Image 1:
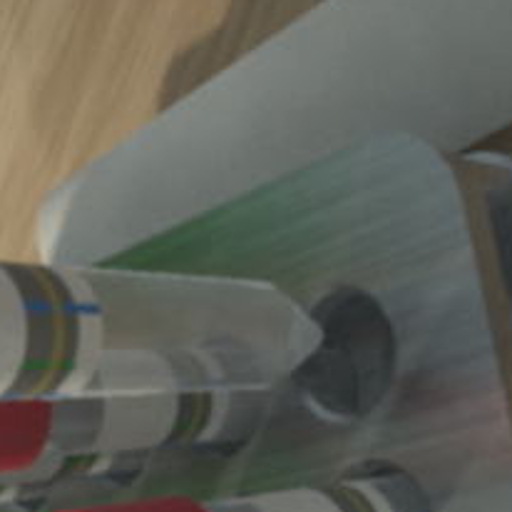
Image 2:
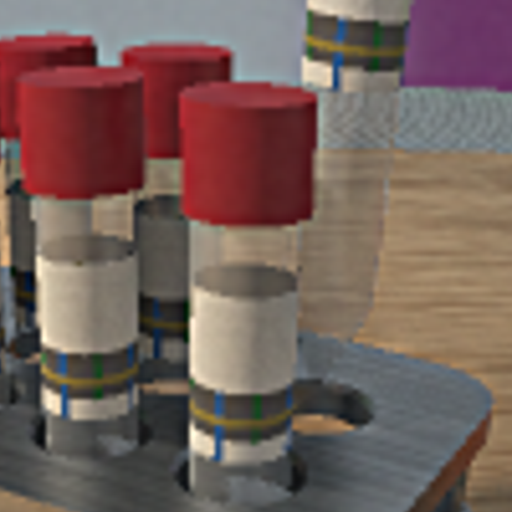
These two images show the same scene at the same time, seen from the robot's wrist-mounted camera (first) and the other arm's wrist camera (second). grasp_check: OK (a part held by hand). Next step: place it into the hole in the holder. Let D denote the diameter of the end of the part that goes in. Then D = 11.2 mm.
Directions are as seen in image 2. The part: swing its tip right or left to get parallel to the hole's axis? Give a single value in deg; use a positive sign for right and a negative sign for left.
3
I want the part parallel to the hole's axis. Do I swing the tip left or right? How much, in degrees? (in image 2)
3° right
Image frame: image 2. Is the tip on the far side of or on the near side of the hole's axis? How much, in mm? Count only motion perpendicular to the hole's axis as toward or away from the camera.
2.3 mm to the far side
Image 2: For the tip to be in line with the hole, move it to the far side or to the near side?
Near side
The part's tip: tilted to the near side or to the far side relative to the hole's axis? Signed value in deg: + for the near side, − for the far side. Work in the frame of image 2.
-2
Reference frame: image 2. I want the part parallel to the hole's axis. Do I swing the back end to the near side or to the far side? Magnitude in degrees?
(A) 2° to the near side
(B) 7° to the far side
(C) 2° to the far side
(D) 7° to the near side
C
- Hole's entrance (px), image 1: [340, 353]
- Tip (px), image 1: [312, 336]
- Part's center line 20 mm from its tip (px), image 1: [192, 334]
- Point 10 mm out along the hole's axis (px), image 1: [281, 354]
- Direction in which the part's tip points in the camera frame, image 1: [0.56, -0.06, 0.83]
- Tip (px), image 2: [317, 373]
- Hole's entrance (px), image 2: [314, 404]
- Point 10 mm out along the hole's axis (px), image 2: [319, 331]
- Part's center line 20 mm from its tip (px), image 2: [336, 224]
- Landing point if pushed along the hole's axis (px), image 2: [316, 397]
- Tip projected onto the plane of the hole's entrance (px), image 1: [331, 336]
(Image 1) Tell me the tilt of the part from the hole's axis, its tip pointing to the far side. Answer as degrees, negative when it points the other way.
4
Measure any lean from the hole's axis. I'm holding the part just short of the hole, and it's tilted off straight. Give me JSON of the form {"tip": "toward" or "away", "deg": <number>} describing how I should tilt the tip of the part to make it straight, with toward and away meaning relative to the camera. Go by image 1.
{"tip": "toward", "deg": 4}
